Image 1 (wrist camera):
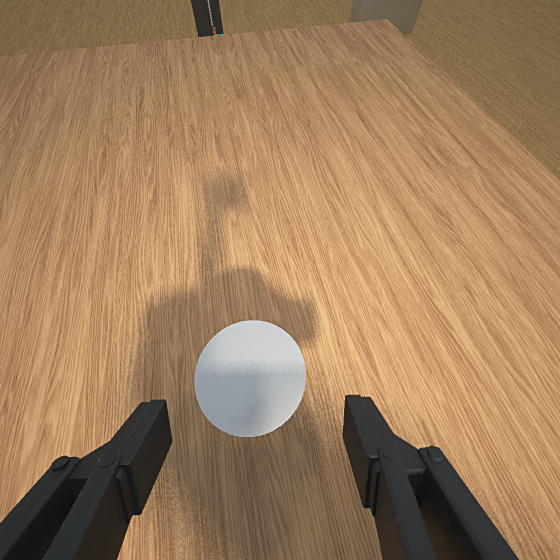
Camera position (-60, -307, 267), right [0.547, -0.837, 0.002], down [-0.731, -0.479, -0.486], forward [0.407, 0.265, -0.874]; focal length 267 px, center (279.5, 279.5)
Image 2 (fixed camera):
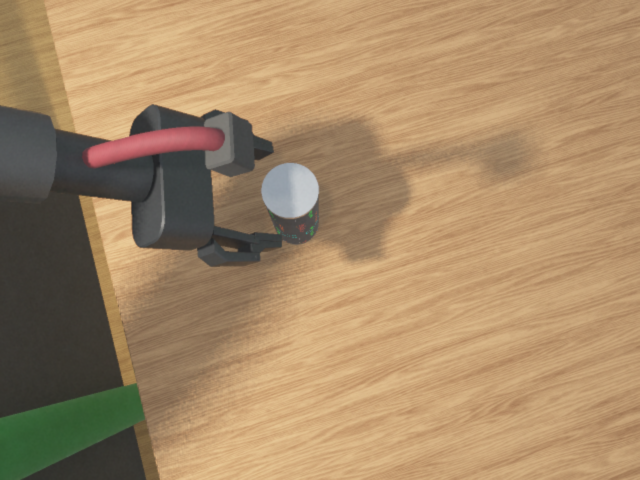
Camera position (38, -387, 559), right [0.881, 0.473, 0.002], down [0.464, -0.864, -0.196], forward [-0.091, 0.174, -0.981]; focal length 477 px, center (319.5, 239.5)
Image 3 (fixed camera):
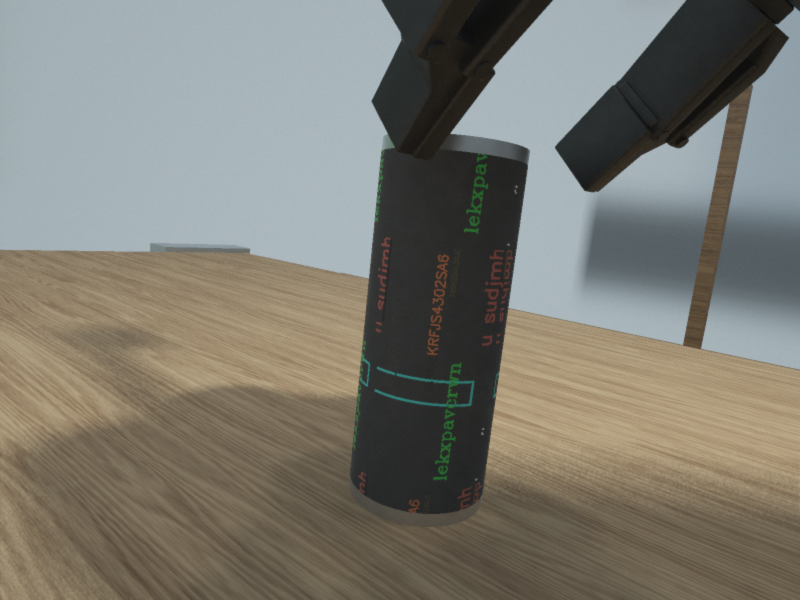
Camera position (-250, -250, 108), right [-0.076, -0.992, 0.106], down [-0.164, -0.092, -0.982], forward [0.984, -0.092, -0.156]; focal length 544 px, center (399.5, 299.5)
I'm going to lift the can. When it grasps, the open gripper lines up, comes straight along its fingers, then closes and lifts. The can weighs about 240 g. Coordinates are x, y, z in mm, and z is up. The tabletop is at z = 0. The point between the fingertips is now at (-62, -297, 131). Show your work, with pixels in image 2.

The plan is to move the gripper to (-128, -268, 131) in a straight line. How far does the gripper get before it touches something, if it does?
Path of the gripper's tip: (269, 196) to (224, 139)
Height above the table: 131 mm to 131 mm
Nothing is in the way.
Answer: All the way
